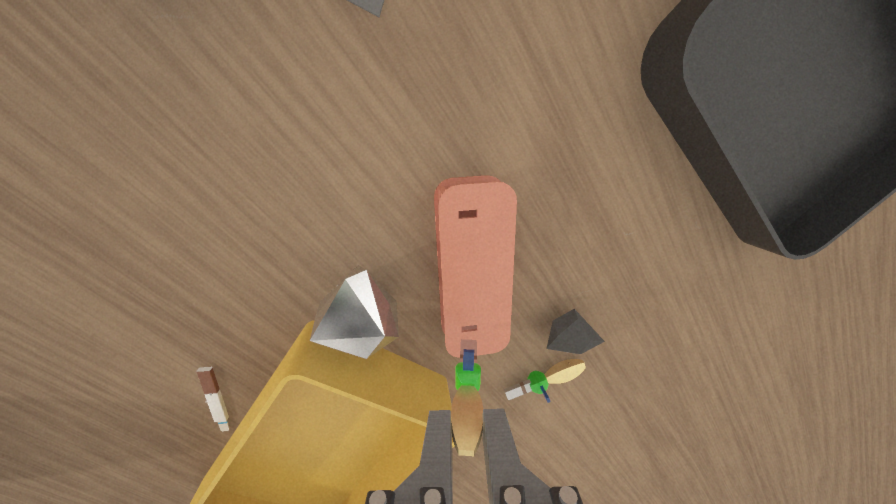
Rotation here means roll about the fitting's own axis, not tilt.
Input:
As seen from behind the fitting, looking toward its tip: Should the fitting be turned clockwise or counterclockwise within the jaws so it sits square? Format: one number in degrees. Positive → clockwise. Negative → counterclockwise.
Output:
-2
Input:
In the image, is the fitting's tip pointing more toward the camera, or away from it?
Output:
away
